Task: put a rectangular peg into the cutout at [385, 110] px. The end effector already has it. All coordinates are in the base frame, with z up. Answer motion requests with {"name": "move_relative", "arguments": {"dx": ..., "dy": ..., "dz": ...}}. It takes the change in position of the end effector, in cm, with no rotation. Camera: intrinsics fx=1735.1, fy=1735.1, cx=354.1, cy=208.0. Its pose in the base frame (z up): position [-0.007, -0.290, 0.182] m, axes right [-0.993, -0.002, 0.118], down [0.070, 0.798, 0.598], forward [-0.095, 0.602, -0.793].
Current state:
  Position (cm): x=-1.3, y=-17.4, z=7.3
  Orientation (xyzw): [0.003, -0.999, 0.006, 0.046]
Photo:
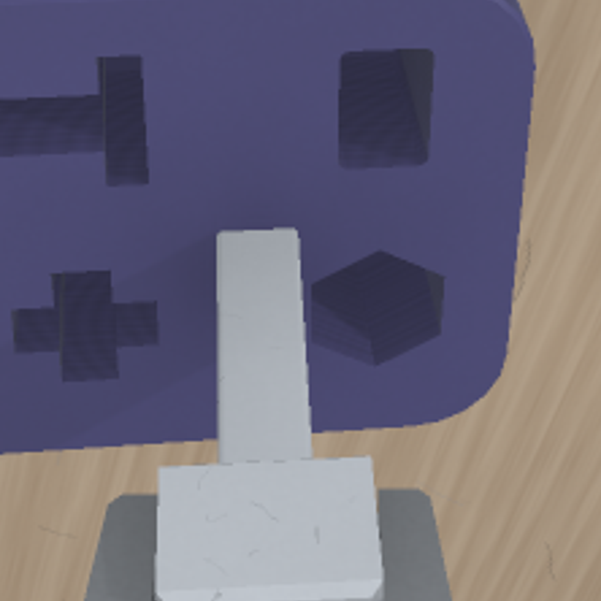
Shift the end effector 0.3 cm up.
{"name": "move_relative", "arguments": {"dx": 0.0, "dy": 0.0, "dz": 0.3}}
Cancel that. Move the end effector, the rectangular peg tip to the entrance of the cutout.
{"name": "move_relative", "arguments": {"dx": -1.3, "dy": -2.0, "dz": -0.1}}
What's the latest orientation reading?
[0.003, -0.999, 0.006, 0.046]
